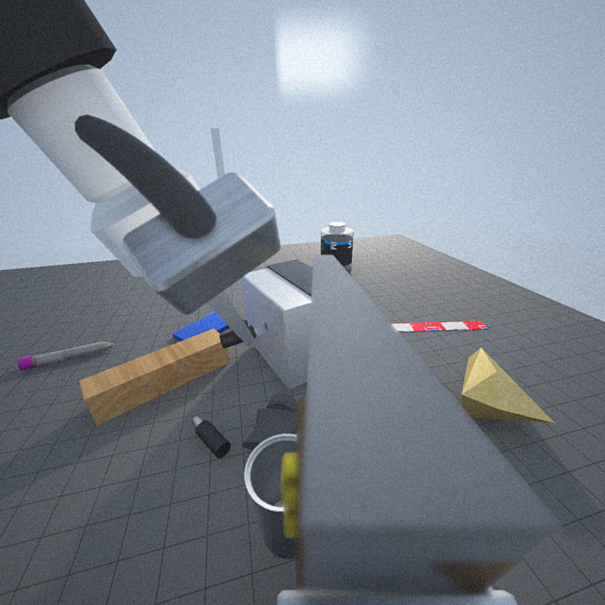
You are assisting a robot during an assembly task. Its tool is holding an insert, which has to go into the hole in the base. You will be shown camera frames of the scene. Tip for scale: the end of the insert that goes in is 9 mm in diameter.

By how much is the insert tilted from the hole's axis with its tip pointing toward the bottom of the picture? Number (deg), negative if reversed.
0

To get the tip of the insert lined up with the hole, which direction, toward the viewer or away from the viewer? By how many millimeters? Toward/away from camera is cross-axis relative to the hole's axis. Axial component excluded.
Unclear from this view: probably between 10 mm toward and 3 mm away. A closer look or another angle would help.
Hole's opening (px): x=266, y=327
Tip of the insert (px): x=266, y=327
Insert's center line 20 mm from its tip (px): x=246, y=333
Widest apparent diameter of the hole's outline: 11 px
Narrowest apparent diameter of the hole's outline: 3 px
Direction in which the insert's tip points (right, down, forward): [0.86, -0.25, 0.45]
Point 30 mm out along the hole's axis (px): x=236, y=337
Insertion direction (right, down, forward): [0.86, -0.25, 0.45]
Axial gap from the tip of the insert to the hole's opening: 0 mm
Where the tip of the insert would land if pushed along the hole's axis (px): x=266, y=327
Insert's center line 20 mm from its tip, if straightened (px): x=246, y=334
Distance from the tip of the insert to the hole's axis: 0 mm
